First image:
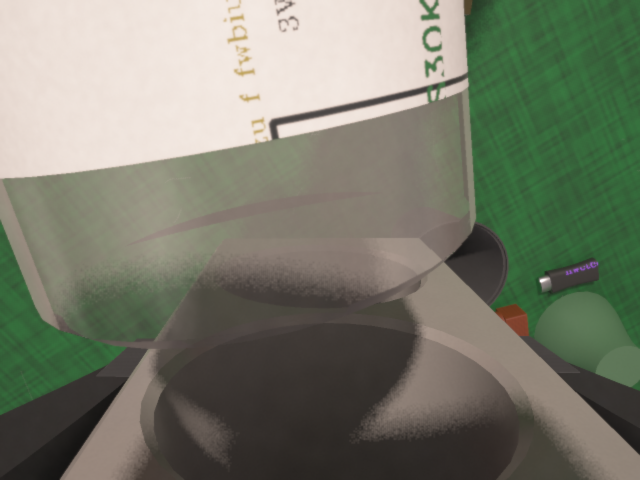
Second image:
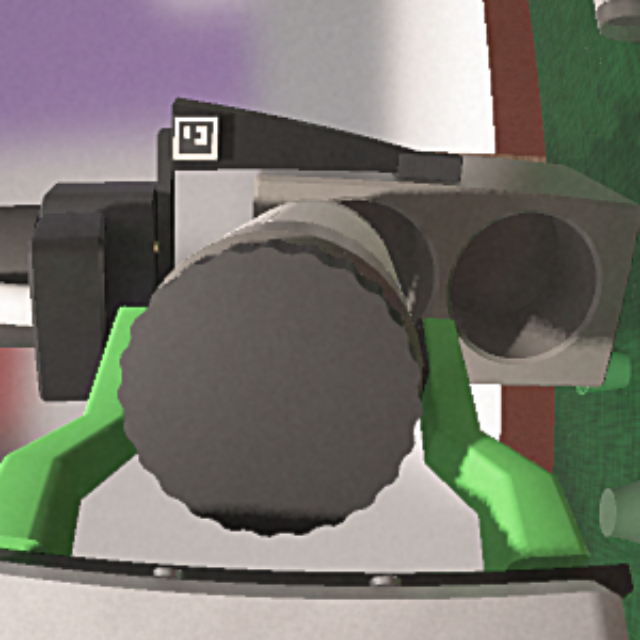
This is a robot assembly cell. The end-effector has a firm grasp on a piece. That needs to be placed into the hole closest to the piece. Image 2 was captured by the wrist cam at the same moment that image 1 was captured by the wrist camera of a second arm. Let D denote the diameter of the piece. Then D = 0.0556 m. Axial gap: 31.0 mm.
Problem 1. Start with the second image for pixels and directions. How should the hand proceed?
Tilt the piece's back end 3 deg right and 11 deg to the far side, pivoting on its leading end. Move the piece 15 mm right and 15 mm to the far side. Then guide it straight in.
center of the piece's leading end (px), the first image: (264, 245)
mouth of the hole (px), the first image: (335, 381)
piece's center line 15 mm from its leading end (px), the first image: (240, 134)
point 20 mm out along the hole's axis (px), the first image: (336, 280)
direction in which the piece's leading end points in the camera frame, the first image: [0.16, 0.93, 0.33]
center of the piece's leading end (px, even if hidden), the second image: (312, 278)
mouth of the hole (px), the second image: (354, 281)
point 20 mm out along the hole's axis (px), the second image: (358, 299)
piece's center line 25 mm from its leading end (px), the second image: (307, 292)
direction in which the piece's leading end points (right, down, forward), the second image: [0.09, -0.26, 0.96]
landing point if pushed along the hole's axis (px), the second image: (310, 251)
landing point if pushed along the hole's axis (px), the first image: (268, 442)
